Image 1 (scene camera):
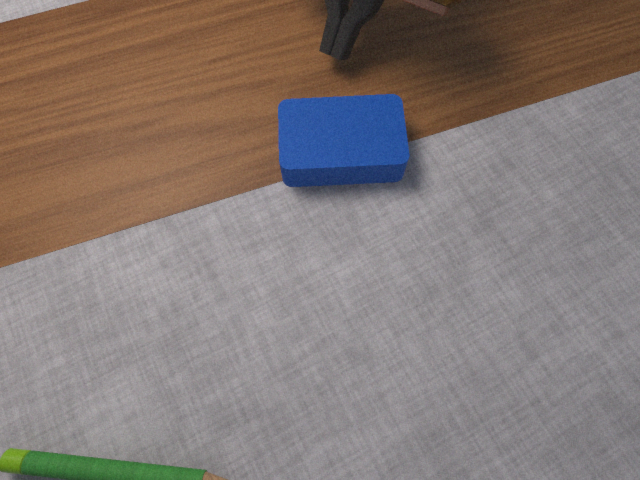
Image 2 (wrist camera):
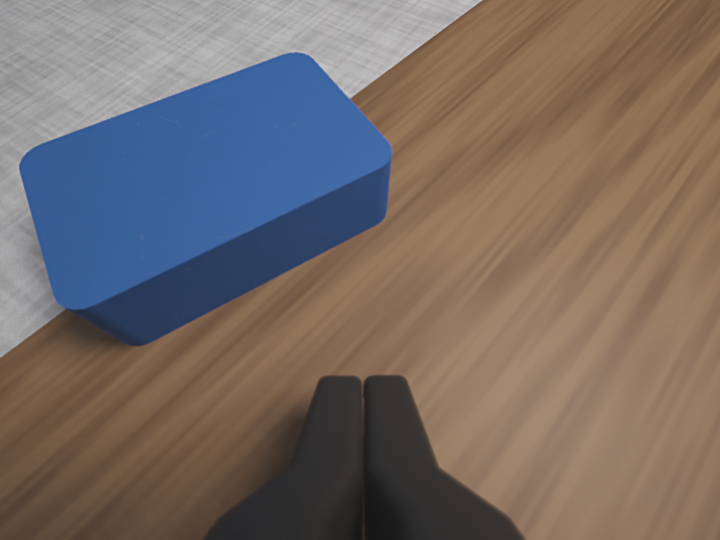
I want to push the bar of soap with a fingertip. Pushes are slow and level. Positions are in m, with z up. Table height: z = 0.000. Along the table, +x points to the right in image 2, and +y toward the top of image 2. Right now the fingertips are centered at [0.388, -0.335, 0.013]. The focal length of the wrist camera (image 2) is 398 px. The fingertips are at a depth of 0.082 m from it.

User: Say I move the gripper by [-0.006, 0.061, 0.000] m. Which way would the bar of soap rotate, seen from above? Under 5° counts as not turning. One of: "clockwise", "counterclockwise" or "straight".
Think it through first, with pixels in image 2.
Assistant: The push goes from [362, 415] to [341, 184].
In image 2, it goes mostly up.
The center of mass is at [222, 187].
The push's line passes right of the center of mass.
Pushing up, right of the center of mass, turns it counterclockwise.
Answer: counterclockwise
